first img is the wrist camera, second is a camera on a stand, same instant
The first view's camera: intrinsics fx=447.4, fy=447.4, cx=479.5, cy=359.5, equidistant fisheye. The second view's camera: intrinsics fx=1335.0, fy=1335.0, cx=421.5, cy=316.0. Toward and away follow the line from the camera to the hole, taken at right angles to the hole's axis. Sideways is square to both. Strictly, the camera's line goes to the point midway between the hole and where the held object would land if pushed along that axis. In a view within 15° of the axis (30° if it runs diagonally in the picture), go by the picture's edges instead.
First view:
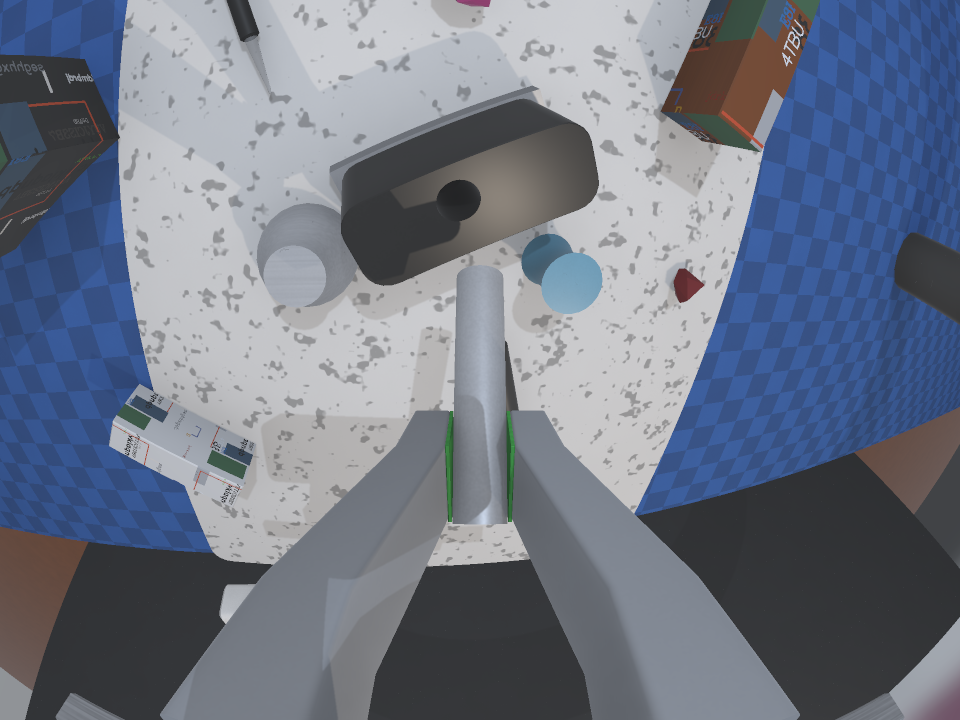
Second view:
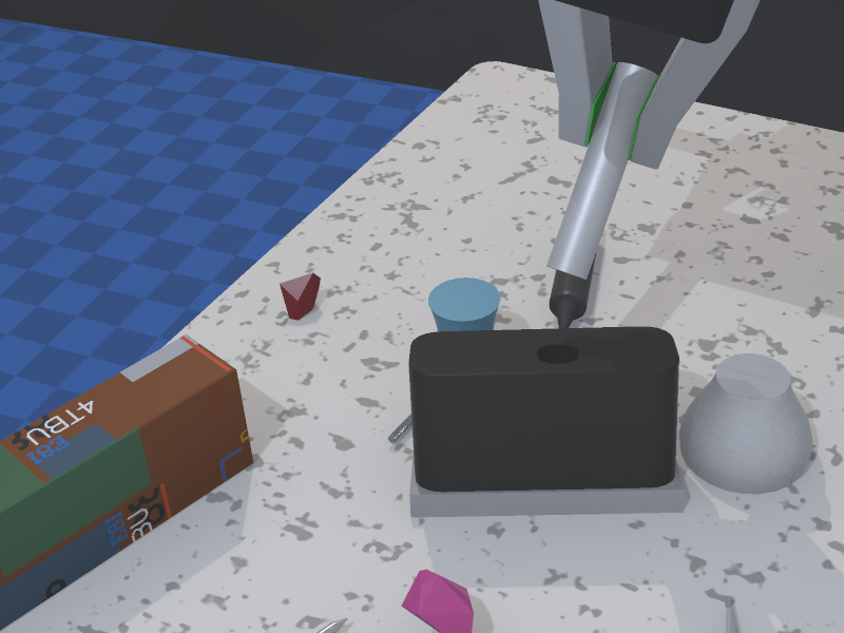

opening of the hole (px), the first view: (458, 200)
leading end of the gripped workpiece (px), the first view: (480, 277)
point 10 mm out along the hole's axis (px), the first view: (466, 213)
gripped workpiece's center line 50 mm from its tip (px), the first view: (480, 449)
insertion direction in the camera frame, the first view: [-0.25, -0.66, 0.70]
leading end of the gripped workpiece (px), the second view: (566, 272)
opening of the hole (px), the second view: (557, 353)
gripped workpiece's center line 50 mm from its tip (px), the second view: (617, 125)
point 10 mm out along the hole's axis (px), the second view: (557, 325)
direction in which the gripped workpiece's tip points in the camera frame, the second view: [-0.33, 0.94, 0.05]
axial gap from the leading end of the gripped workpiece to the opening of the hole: 21.6 mm
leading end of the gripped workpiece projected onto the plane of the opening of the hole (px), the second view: (566, 333)
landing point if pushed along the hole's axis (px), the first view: (463, 243)
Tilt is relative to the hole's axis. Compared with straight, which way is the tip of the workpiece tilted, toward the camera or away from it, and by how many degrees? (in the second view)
Toward the camera, 24°
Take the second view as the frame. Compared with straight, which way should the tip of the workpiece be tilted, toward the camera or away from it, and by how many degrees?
Away from the camera, 24°
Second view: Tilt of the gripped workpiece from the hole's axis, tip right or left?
left
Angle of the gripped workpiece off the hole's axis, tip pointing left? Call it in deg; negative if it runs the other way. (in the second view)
+19
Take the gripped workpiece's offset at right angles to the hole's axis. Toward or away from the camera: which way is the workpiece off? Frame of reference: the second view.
Away from the camera
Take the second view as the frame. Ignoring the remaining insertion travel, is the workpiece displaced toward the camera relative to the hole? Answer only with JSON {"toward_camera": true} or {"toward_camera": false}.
{"toward_camera": false}
